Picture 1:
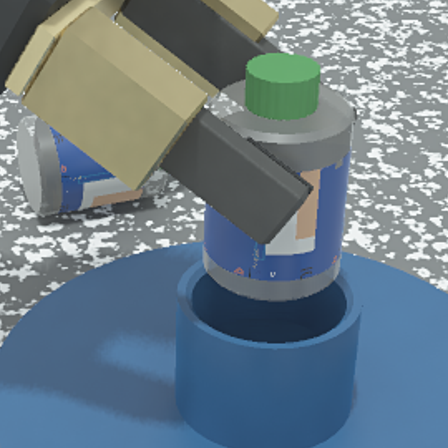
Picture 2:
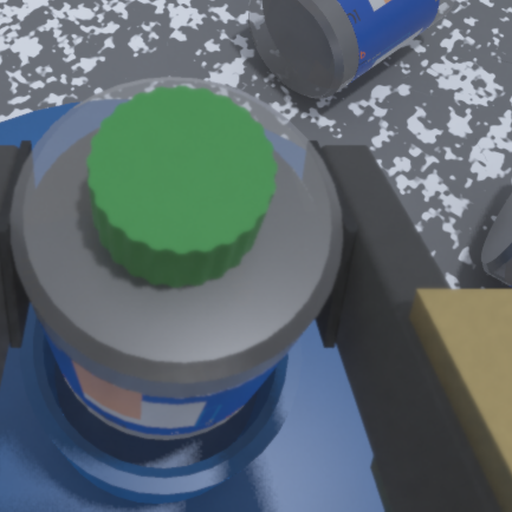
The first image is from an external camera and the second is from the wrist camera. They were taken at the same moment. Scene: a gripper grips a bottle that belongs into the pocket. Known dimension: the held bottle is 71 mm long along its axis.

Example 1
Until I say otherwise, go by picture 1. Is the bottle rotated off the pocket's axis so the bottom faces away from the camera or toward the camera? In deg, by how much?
Toward, 0.2°
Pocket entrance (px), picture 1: (269, 294)
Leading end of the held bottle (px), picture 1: (270, 266)
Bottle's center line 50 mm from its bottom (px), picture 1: (279, 129)
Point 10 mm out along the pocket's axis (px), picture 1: (270, 268)
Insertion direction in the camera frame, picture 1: [0.00, 0.83, 0.55]
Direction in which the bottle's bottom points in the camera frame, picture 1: [0.00, 0.84, 0.55]
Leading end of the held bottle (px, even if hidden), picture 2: (162, 325)
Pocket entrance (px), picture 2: (160, 338)
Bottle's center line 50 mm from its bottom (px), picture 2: (173, 231)
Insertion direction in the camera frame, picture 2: [0.00, 0.48, 0.88]
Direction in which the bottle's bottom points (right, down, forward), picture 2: [0.00, 0.48, 0.88]
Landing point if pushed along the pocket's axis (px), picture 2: (160, 338)
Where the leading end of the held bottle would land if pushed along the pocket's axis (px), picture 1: (269, 294)
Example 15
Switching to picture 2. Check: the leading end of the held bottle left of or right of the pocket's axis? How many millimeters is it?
0 mm
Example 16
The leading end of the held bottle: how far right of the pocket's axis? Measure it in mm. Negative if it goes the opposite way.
0
